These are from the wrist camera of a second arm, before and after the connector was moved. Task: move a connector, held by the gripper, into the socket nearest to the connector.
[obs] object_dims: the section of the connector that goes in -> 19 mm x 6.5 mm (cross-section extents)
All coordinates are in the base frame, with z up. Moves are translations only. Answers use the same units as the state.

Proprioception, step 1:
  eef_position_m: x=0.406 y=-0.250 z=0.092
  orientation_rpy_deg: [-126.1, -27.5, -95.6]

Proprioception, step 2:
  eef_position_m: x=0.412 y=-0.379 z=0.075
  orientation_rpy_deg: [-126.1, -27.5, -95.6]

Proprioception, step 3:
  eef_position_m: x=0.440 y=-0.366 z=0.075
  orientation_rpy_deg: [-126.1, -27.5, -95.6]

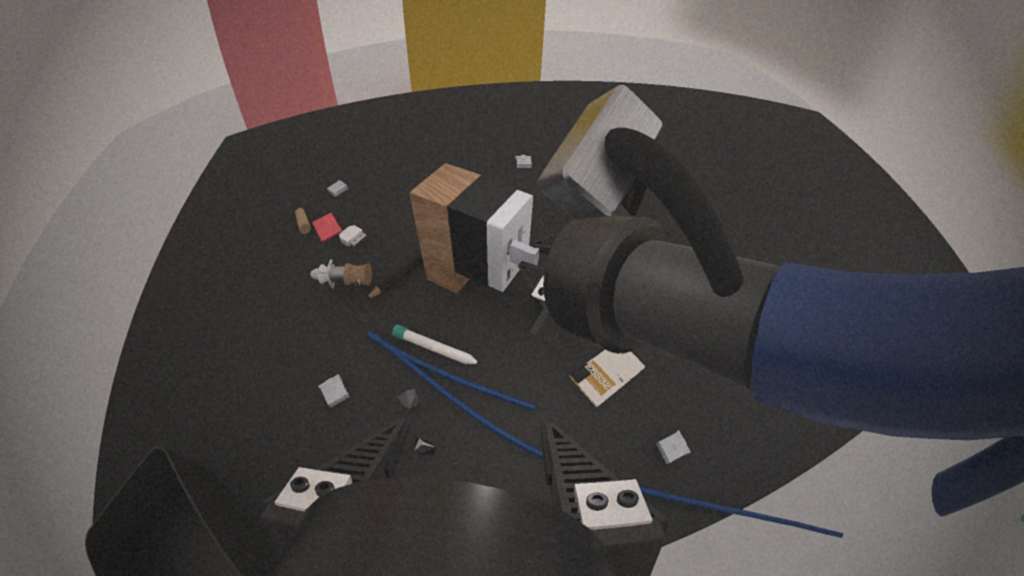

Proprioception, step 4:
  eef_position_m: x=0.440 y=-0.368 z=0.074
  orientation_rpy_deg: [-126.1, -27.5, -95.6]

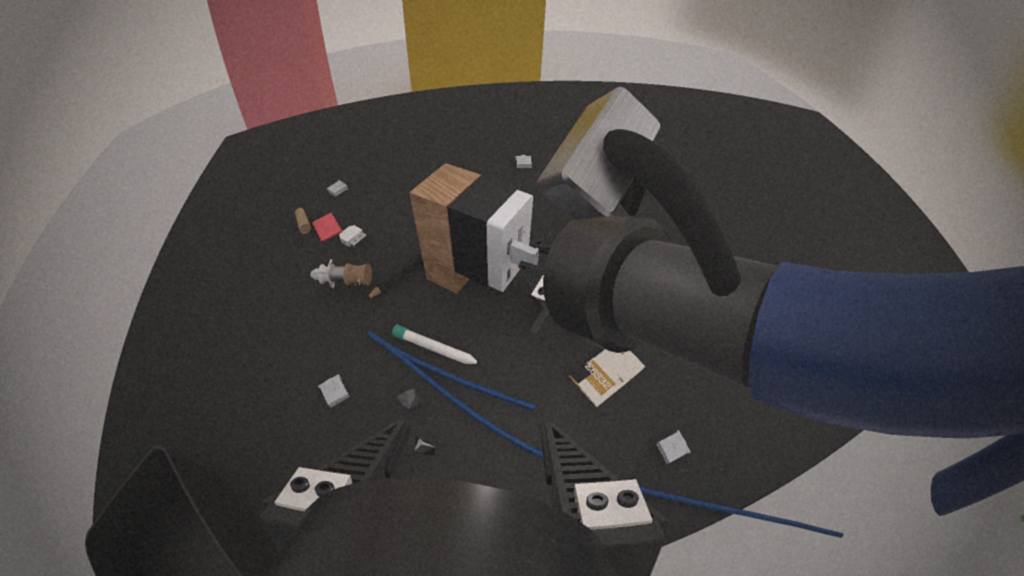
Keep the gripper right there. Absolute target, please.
x=0.440 y=-0.368 z=0.074
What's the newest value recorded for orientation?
[-126.1, -27.5, -95.6]
